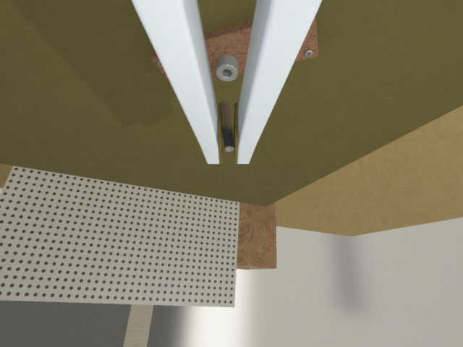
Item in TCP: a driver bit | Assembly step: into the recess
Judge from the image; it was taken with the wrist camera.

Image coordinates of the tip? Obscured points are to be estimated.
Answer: [223, 104]

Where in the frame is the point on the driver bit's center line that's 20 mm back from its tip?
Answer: [227, 130]

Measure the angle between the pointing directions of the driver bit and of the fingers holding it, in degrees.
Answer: 87

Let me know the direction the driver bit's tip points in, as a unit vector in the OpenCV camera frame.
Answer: [-0.11, -0.89, 0.44]

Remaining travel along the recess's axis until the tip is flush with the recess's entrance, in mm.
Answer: 25 mm

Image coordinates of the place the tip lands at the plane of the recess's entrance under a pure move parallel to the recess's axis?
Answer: [226, 73]

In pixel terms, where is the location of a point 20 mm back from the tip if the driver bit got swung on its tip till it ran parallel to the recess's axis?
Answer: [221, 131]

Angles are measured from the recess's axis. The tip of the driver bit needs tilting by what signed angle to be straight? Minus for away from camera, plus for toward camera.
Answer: +4°

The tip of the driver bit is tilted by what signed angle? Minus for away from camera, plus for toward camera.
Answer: -4°

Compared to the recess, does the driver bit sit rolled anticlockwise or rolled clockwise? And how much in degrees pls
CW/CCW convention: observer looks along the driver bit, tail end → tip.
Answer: Unclear from this view: somewhere between 30 degrees clockwise and 1 degree anticlockwise. A closer look or another angle would help.

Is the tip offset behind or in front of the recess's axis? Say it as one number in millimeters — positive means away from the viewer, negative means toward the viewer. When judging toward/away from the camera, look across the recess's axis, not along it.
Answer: 0

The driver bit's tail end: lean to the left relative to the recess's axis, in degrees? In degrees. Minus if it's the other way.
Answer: -9

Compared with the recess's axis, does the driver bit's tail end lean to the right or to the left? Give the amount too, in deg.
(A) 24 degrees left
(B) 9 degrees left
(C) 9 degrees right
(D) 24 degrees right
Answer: C
